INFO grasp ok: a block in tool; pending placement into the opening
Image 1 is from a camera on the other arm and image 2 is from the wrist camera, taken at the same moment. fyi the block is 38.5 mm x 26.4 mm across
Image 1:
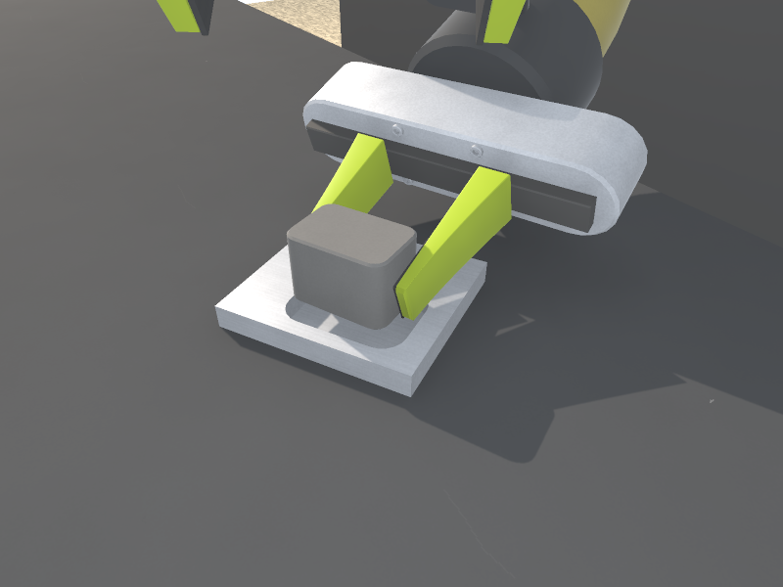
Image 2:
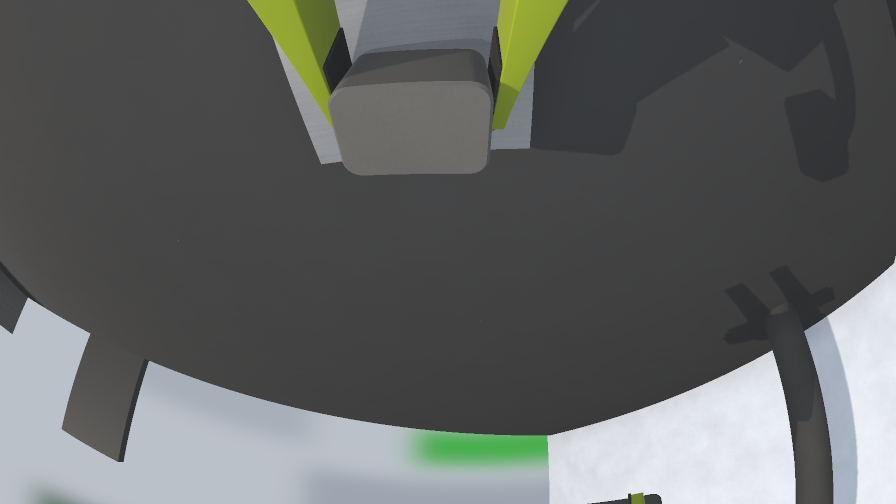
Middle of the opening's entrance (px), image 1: [357, 305]
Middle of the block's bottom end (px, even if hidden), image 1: [354, 295]
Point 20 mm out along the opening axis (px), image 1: [355, 258]
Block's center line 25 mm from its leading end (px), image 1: [351, 235]
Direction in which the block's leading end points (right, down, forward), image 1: [0.00, 0.79, 0.61]
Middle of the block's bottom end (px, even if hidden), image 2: [420, 89]
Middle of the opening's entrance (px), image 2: [429, 92]
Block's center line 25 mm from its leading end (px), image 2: [411, 130]
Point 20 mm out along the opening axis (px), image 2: [424, 124]
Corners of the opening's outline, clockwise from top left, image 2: [345, 54], [504, 37], [504, 134], [370, 144]
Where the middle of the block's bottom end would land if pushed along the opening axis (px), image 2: [420, 86]
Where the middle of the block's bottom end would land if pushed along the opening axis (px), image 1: [354, 299]
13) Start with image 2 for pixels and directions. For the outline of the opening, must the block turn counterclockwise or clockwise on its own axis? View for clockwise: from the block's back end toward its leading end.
Counterclockwise
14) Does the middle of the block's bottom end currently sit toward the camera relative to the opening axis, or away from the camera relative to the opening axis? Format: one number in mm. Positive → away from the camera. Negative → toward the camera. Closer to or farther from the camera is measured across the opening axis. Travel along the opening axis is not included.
-1.6
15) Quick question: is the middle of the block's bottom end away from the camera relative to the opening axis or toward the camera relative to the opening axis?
Toward
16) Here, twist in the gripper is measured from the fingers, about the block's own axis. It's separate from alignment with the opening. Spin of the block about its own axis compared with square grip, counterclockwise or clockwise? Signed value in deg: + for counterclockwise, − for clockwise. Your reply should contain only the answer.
+2.7
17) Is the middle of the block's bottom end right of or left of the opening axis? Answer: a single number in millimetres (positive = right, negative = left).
-3.1
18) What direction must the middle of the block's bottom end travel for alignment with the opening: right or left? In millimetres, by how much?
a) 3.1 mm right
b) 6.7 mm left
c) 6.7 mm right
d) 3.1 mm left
a
